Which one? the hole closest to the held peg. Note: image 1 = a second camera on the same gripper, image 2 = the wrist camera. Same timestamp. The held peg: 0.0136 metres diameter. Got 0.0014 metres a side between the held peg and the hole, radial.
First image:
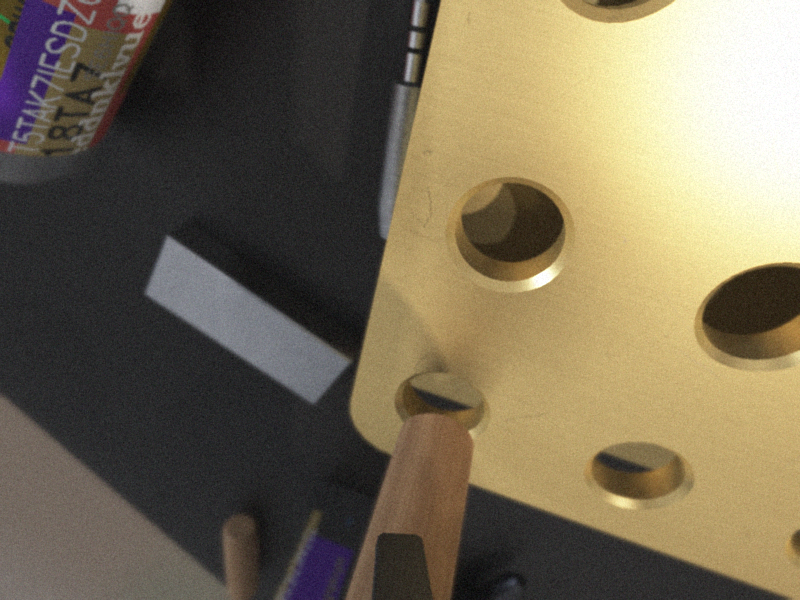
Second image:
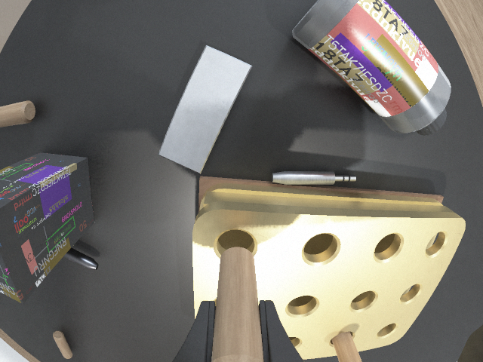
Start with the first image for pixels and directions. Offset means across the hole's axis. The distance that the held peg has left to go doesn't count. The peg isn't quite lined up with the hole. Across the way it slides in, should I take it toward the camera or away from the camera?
away
